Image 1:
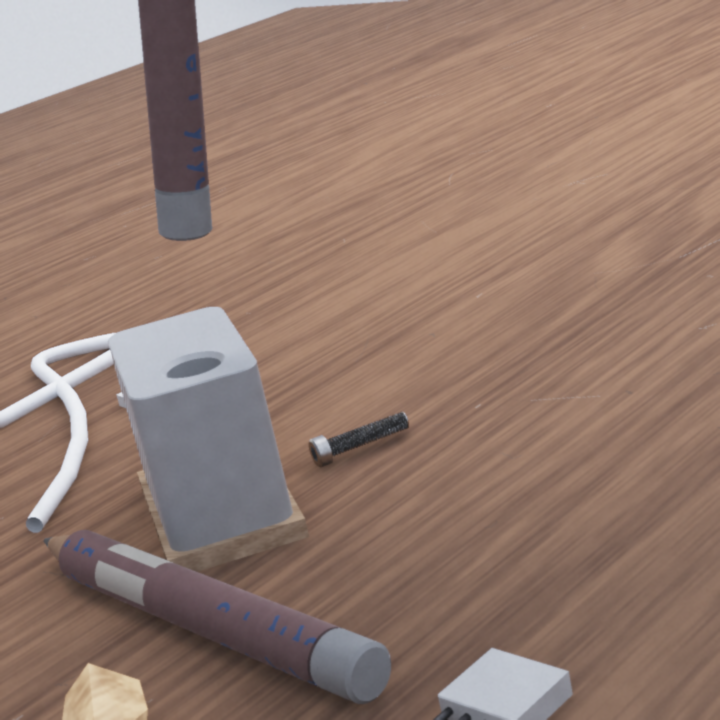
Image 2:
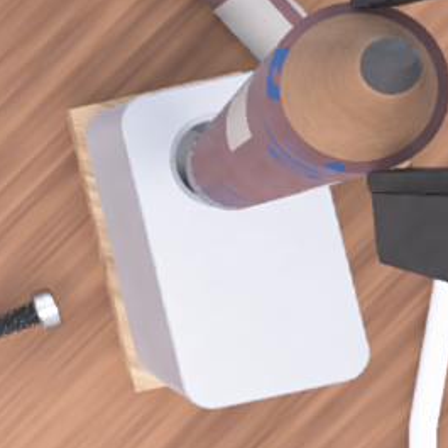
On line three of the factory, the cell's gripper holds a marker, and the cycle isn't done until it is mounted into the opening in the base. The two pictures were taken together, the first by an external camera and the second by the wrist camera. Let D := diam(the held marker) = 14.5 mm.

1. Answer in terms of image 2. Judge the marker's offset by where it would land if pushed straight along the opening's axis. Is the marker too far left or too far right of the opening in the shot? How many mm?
Left, 7 mm
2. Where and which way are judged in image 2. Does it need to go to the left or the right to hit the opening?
right
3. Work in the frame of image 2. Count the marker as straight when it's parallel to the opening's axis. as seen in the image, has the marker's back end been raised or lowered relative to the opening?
it's been raised.
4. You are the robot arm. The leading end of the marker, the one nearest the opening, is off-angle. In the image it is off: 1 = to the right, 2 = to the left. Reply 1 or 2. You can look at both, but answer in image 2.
1
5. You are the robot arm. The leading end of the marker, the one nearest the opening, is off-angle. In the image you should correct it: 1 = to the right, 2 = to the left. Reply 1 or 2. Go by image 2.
2
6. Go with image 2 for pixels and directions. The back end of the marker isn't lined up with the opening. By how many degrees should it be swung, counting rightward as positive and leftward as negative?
+9°
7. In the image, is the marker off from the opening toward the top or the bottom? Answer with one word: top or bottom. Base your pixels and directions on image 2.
bottom
